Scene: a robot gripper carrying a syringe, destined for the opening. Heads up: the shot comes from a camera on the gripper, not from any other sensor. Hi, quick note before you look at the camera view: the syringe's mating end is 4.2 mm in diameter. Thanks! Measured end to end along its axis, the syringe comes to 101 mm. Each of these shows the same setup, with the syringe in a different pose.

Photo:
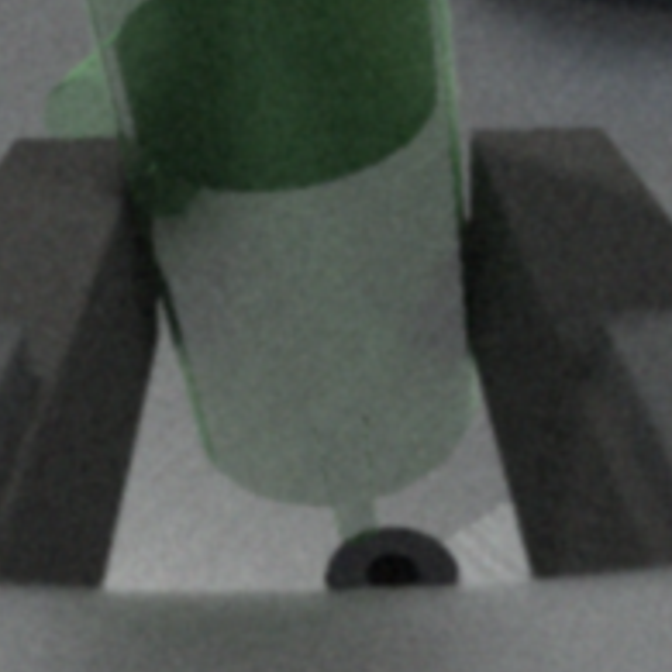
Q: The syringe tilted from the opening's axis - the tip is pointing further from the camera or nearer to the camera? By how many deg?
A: further, 1 degree
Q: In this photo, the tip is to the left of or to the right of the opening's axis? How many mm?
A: left, 3.1 mm

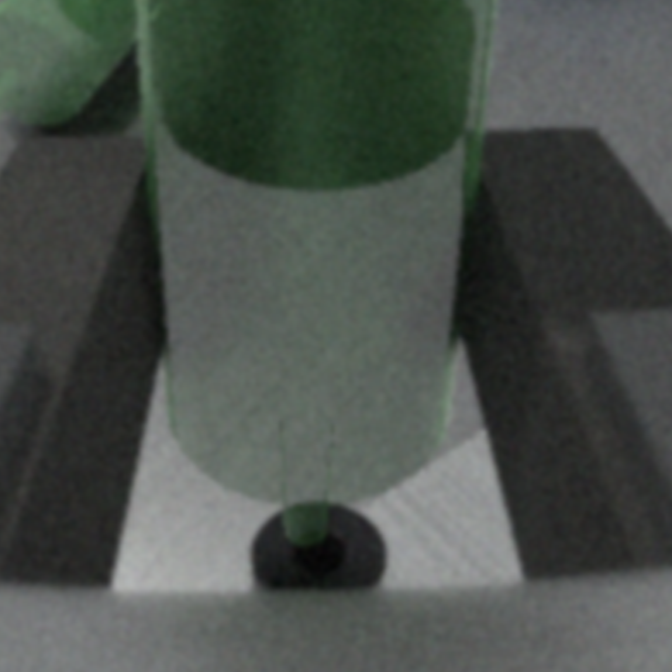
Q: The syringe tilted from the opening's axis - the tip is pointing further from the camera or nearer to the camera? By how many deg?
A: nearer, 4 degrees
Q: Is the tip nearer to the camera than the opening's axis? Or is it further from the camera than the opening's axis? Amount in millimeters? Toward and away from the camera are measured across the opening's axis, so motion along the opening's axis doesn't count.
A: nearer, 0.1 mm
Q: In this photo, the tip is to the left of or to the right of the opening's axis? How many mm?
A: left, 1.2 mm

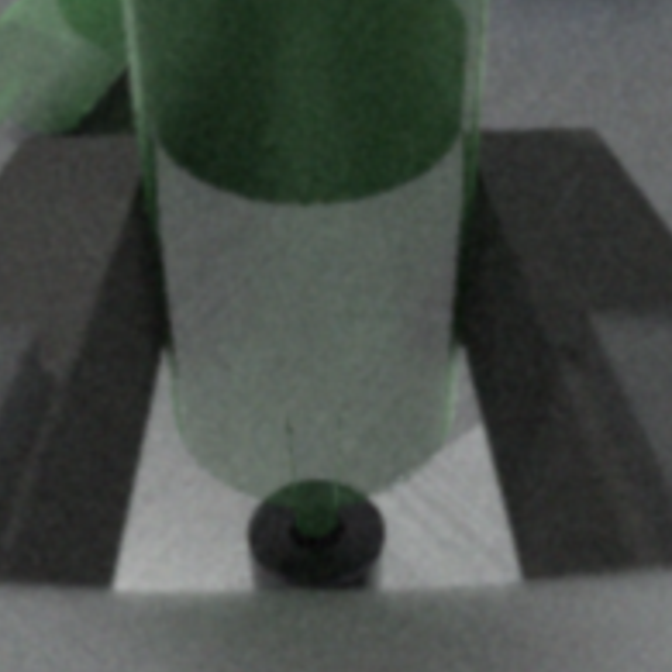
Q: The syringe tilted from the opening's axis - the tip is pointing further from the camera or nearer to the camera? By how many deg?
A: 0 degrees
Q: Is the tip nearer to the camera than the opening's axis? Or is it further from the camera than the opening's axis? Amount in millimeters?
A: 0.0 mm
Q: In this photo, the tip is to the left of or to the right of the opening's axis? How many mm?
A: 0.0 mm

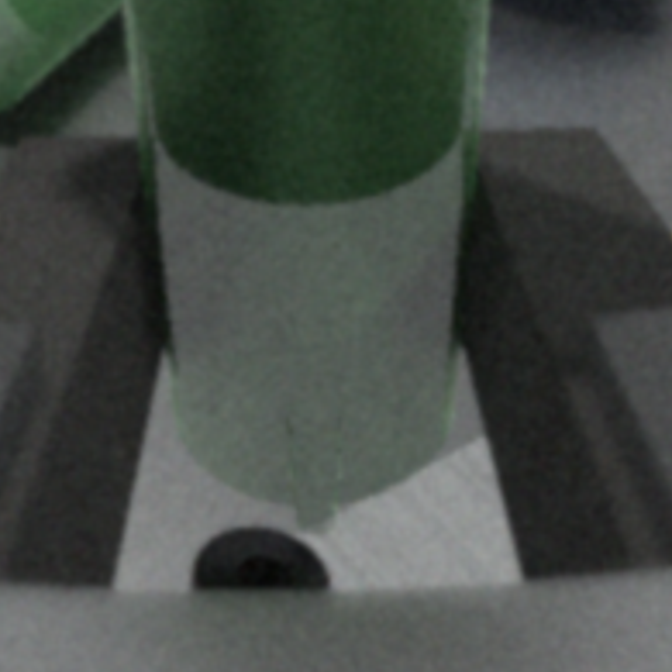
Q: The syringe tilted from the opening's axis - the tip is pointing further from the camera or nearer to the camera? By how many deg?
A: further, 4 degrees
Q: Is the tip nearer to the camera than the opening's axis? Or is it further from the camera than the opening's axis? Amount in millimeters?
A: further, 5.3 mm
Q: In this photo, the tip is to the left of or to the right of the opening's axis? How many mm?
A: right, 2.8 mm

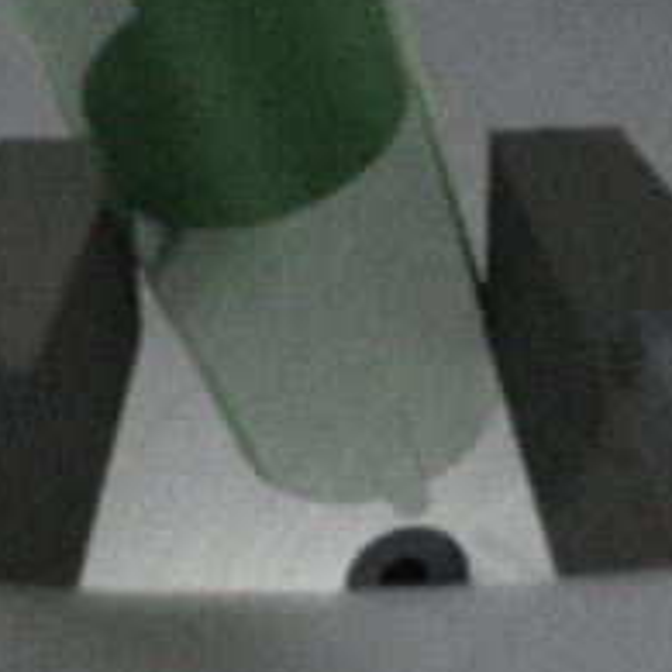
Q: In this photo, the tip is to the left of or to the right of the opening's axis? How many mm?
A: right, 3.7 mm

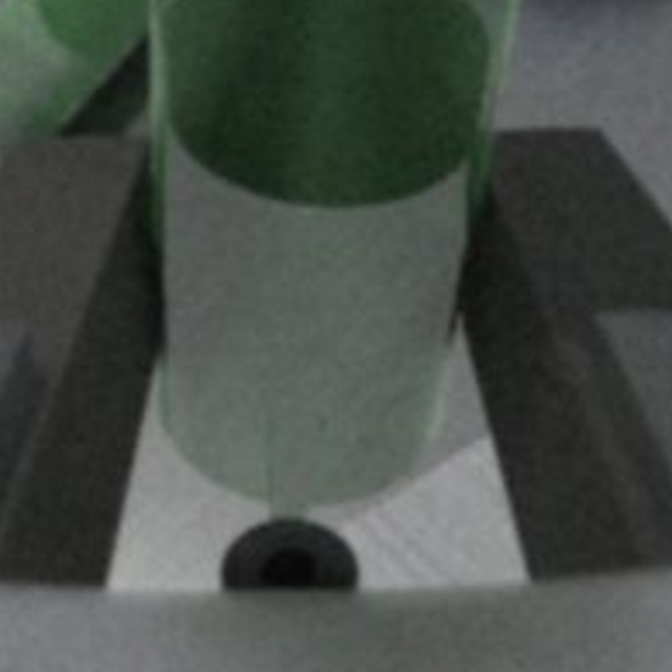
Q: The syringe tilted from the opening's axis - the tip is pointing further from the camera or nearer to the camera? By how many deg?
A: 0 degrees
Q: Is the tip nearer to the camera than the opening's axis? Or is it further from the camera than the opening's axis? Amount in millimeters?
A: further, 3.2 mm
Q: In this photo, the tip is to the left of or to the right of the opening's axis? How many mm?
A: left, 0.2 mm

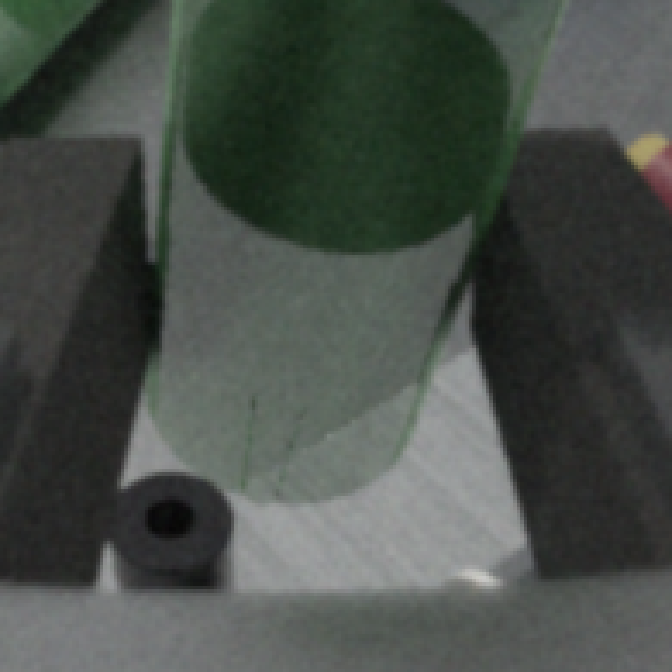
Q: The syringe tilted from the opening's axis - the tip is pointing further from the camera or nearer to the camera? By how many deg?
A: further, 6 degrees
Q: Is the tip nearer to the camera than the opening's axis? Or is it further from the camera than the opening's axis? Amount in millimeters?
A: nearer, 2.0 mm
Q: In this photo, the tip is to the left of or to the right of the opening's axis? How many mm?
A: right, 8.2 mm

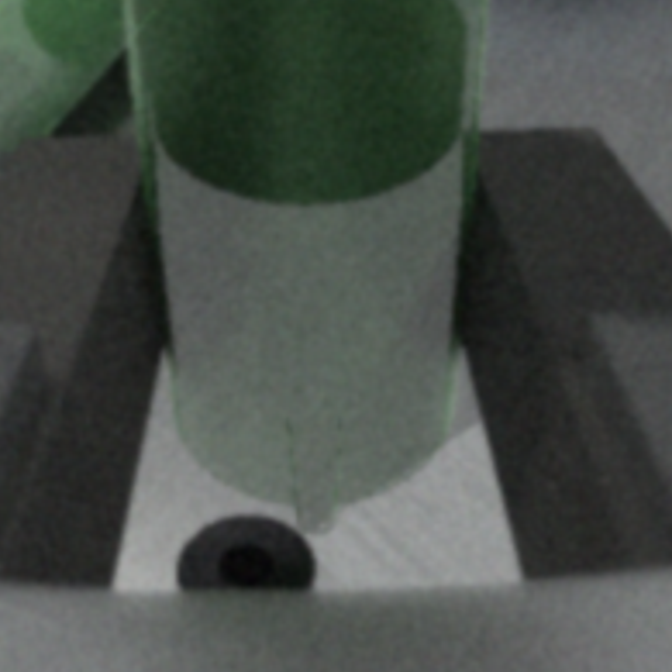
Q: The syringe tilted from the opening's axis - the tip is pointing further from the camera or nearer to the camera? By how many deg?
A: 0 degrees
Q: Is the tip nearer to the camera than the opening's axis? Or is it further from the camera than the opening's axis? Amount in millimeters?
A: further, 3.3 mm
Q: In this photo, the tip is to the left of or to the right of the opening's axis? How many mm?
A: right, 6.2 mm
